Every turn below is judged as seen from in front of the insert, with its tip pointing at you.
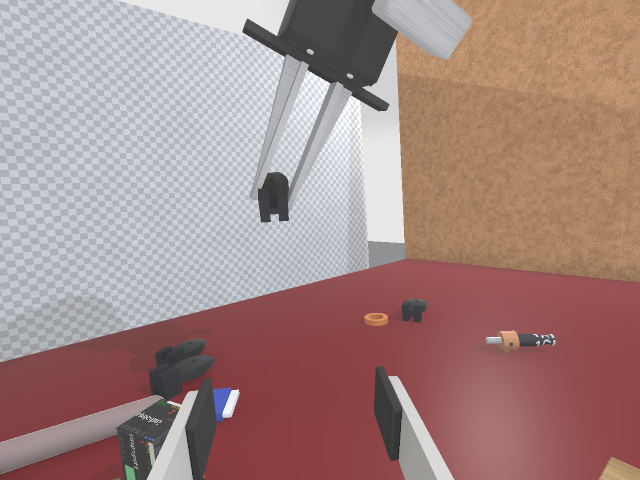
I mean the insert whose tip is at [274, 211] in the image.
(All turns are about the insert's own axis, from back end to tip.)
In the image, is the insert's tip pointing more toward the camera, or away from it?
Toward
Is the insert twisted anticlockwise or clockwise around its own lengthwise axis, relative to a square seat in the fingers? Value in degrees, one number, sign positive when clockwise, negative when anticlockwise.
-28
